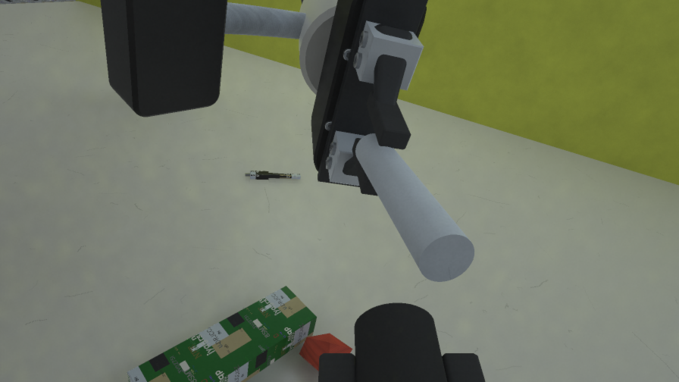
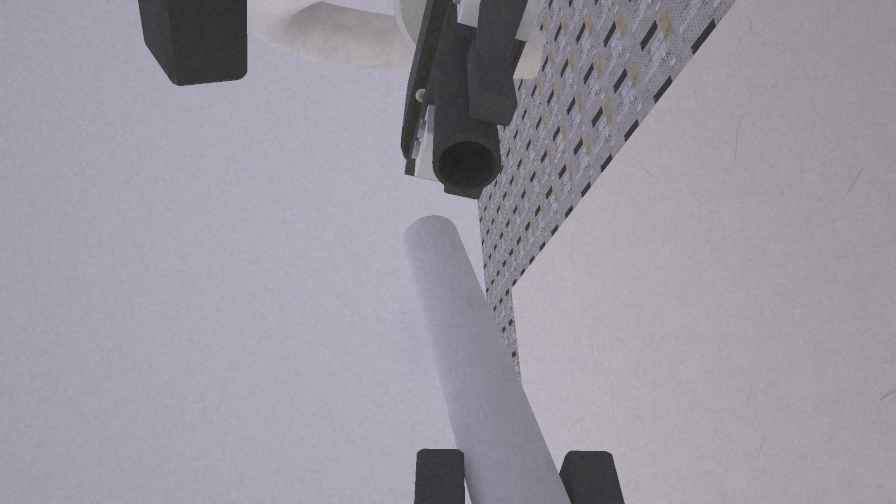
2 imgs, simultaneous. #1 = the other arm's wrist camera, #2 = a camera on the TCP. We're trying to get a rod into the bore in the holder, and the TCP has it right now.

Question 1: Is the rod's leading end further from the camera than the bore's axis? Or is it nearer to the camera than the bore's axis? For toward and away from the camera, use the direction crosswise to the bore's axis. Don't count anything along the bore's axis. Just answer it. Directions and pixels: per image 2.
Further
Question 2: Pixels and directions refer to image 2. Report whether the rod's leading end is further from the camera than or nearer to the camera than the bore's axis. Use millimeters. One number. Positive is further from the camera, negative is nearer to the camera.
10.7
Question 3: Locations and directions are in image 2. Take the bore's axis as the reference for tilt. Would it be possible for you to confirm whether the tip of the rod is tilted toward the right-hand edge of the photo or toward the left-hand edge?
It is tilted toward the left-hand edge.
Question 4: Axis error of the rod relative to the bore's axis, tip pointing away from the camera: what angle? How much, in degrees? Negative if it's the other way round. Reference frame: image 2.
7
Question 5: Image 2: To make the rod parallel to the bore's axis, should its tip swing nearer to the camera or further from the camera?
Nearer
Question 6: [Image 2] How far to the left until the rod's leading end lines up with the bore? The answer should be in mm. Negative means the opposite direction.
-8.2
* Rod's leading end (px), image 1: (447, 258)
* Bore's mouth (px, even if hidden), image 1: (393, 325)
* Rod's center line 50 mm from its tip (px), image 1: (383, 166)
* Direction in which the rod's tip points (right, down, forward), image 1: [0.17, 0.45, -0.87]
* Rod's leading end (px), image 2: (430, 238)
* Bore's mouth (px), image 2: (466, 165)
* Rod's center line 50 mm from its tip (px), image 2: (497, 436)
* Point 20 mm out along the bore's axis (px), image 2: (469, 225)
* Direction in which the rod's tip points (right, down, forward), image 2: [-0.23, -0.61, 0.76]
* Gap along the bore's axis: 12.8 mm
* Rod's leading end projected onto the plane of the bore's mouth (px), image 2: (431, 201)
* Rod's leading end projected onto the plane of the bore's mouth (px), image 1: (461, 310)
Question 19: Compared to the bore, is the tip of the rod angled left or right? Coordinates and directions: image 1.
Right.
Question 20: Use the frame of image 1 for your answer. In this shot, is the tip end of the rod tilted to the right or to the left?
It's tilted to the right.
